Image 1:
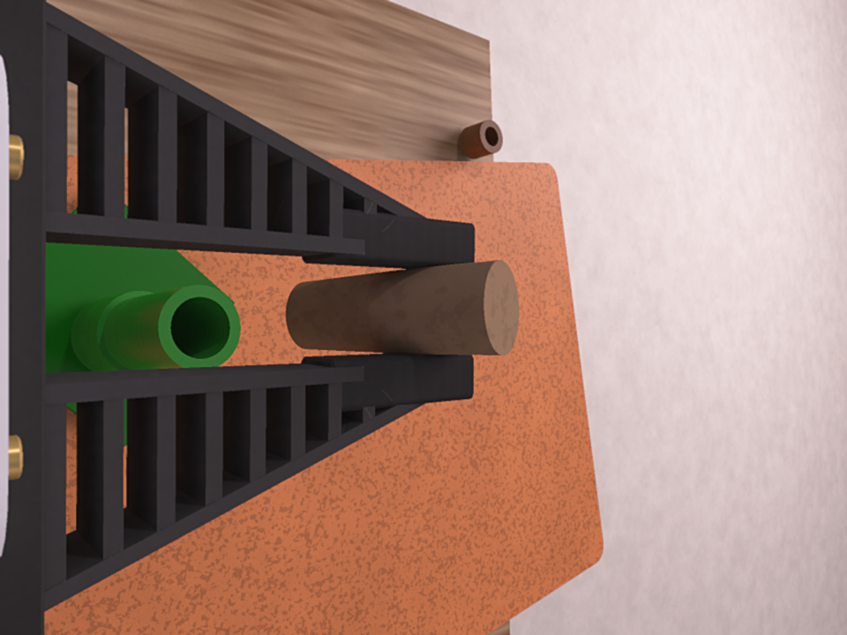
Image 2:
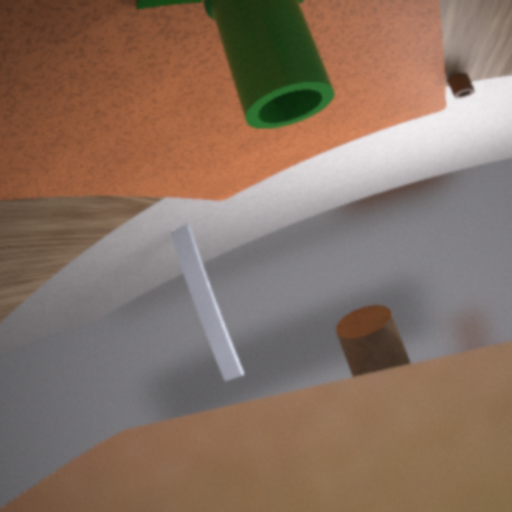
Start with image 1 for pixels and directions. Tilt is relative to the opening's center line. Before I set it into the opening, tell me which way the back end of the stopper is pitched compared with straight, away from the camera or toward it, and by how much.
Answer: Away from the camera by 20.3°
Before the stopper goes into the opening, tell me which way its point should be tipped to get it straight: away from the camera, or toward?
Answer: Away
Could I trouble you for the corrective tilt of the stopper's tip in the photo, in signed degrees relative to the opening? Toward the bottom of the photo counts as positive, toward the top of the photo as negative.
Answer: +2.7°
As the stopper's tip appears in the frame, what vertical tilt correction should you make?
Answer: Tip tilted down
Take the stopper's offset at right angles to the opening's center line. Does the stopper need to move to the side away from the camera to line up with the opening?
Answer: Yes
